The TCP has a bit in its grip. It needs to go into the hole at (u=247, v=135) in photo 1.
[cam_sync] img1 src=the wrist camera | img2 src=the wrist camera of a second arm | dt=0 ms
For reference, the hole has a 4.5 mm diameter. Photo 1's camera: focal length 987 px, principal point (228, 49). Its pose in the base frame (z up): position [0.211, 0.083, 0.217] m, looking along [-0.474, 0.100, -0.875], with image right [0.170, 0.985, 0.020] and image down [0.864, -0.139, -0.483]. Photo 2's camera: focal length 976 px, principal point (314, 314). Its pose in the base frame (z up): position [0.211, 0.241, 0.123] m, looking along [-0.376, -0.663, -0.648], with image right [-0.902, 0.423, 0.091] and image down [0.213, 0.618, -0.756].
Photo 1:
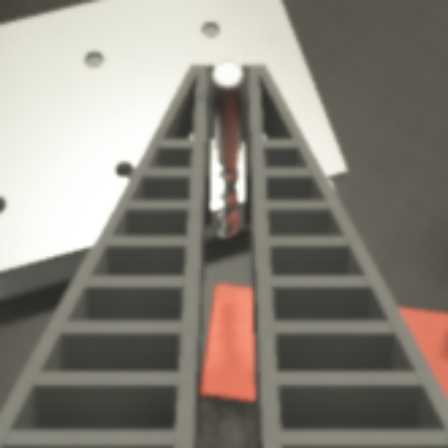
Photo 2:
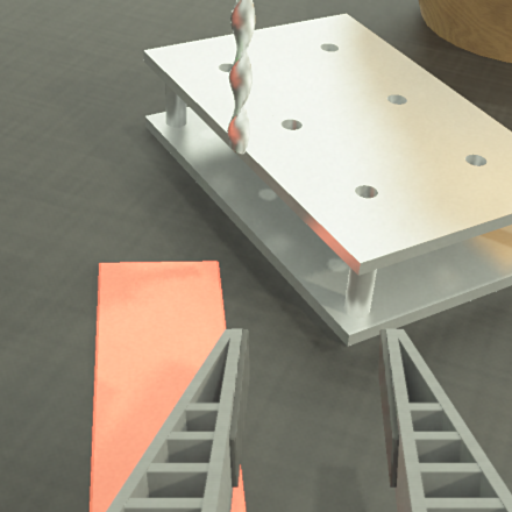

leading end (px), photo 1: (228, 231)
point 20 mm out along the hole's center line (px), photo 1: (250, 94)
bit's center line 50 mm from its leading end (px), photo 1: (228, 127)
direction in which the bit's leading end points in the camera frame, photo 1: [0.00, 0.48, 0.88]
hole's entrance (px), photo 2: (366, 191)
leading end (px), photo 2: (238, 148)
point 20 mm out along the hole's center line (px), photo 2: (380, 98)
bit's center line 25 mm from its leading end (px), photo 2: (243, 17)
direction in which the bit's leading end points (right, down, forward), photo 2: [-0.08, 0.77, 0.63]
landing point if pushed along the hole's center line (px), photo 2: (236, 188)
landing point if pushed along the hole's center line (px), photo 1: (227, 245)

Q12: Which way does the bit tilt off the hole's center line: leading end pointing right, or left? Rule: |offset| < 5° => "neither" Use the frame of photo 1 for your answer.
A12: neither

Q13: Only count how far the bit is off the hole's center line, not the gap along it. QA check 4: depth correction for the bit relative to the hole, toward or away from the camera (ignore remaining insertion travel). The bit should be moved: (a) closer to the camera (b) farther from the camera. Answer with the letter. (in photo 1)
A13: b

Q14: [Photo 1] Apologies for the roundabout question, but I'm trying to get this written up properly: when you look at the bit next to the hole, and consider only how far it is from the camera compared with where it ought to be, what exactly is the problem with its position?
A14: It's too close to the camera

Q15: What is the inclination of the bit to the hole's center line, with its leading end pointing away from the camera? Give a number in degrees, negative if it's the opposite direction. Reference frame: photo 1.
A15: 0
